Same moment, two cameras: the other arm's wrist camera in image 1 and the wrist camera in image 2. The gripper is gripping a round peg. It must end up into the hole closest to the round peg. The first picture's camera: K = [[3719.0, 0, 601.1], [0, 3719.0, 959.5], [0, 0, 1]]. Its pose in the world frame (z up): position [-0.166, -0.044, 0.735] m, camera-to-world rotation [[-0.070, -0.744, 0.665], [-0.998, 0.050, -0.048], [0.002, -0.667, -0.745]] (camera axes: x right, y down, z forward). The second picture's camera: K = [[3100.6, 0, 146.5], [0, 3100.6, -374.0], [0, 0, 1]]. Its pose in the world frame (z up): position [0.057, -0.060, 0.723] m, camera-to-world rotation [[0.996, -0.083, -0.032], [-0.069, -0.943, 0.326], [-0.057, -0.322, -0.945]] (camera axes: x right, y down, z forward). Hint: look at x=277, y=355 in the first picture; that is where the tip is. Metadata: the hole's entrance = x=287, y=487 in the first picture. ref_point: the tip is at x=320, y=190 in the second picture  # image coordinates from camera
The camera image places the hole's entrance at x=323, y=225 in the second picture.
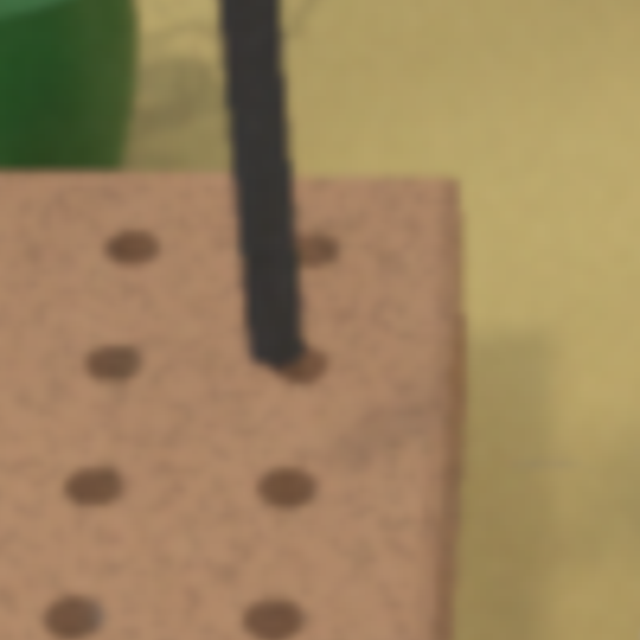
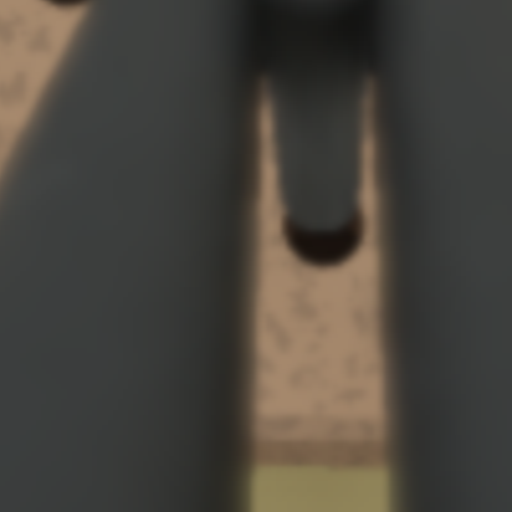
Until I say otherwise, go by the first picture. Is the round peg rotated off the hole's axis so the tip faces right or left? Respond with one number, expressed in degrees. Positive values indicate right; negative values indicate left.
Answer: 0

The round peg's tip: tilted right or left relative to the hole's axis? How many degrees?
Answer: 0°

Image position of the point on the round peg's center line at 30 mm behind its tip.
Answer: x=250, y=18

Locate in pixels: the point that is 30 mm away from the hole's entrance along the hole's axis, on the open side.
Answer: x=262, y=174

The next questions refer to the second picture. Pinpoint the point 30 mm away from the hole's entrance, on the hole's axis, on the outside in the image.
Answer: x=321, y=139

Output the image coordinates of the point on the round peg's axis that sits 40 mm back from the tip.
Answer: x=315, y=46

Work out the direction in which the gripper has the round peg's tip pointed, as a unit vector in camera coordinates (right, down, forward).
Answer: [0.06, 0.32, 0.94]

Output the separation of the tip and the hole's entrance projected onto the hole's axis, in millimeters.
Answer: 13.4 mm

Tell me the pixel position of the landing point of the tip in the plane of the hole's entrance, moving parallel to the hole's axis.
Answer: x=321, y=225

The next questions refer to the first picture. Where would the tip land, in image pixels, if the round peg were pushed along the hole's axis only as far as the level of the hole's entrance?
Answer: x=287, y=489
